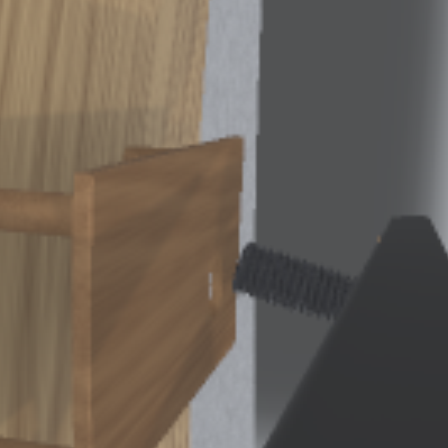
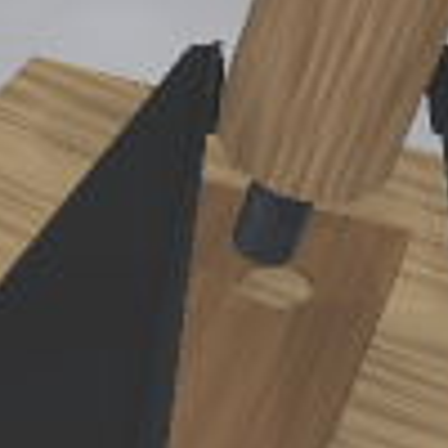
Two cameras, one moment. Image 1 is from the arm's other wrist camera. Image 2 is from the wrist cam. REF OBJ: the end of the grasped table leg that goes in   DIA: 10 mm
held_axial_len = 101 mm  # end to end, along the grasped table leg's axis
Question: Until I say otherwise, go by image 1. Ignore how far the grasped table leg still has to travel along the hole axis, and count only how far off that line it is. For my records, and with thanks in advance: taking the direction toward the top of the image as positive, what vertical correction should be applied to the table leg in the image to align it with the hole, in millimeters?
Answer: -4 mm
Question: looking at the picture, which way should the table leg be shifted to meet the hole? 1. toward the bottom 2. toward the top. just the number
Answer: 1
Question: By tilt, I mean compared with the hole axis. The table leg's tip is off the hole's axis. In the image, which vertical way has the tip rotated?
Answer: Up
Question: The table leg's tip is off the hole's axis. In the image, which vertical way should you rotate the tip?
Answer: Down
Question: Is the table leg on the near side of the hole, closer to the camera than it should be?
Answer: No
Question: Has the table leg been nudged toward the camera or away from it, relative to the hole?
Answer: Away from it
